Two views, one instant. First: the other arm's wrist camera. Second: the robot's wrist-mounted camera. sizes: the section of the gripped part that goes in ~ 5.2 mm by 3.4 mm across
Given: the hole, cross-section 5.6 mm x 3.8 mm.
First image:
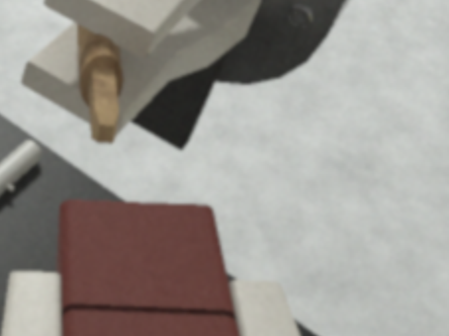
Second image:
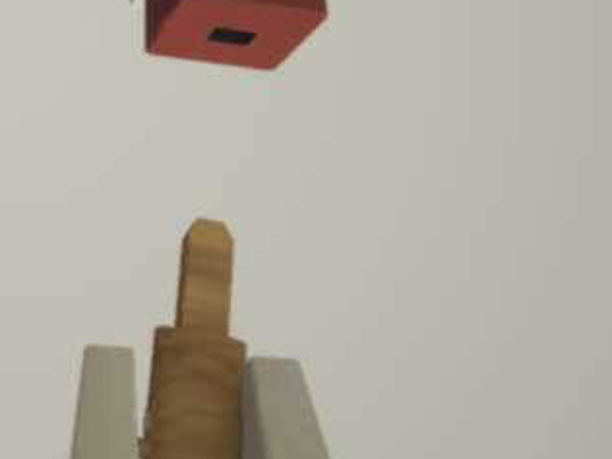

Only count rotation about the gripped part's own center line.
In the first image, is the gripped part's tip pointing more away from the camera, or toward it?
toward
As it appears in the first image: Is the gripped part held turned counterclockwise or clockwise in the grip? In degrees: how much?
counterclockwise, 9°
